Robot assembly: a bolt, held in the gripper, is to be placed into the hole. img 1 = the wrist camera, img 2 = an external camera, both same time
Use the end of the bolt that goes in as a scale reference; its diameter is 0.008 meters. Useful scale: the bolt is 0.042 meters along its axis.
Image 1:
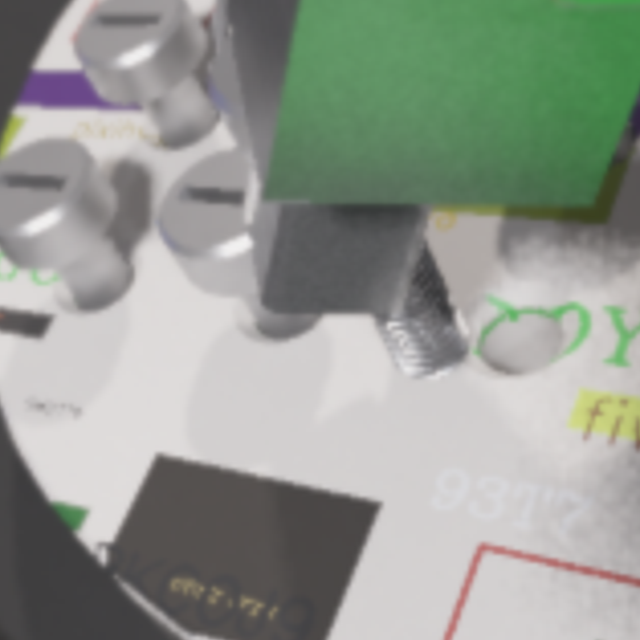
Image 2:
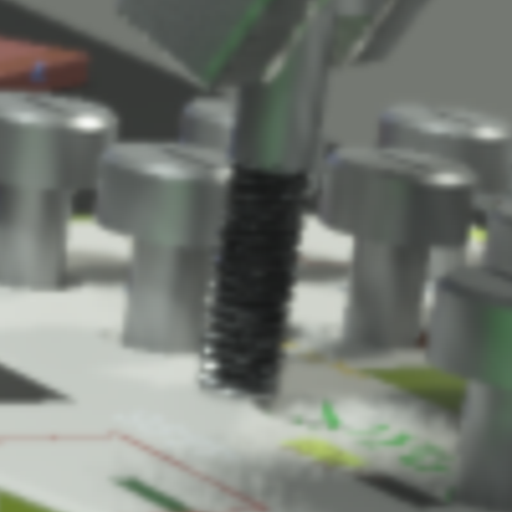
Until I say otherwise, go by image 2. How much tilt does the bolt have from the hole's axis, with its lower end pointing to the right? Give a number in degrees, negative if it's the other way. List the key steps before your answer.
Lower end at (237, 389)
20 mm back along its center line: (270, 170)
If it were straight, that would be at (264, 169)
The difference has a component of 5.7 px to the right
At about 11.41 px/mm, that's 5.7 / 11.41 = 0.5 mm
Its tail end leans asin(0.5 / 20) = 1° that way, so its lower end points to the left
So: -1
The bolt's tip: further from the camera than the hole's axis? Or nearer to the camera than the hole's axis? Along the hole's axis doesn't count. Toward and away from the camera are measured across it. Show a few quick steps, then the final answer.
Image 2: lower end at (237, 389), hole at (318, 411)
Image 1: lower end at (431, 349), hole at (515, 329)
Let g be the gap along the axis, d the offset away from image 2's camera, and s the offset to the right in image 2
s ≈ -7.4 mm
In image 2 it looks 1.0 mm out along the axis: 0.97 g + 0.23 d = 1.0
In image 1 it looks 1.1 mm out along the axis: 0.63 g + 0.74 d + 0.23 s = 1.1
Solving: g = 0.2 mm, d = 3.6 mm
So: Further
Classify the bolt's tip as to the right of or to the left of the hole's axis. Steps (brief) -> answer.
Lower end at (237, 389), hole at (318, 411)
Gap along the axis ≈ 0.2 mm
Pushed straight in, it lands at (237, 391)
Its miss has a component of 83.2 px to the left
Scale that way ≈ 11.24 px/mm
Offset = 83.2 / 11.24 = 7.4 mm
So: Left
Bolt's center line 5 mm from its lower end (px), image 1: (417, 319)
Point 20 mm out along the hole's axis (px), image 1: (455, 198)
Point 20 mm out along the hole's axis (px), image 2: (347, 189)
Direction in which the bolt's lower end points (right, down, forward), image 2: [-0.16, 0.95, 0.26]
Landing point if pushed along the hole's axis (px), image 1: (432, 350)
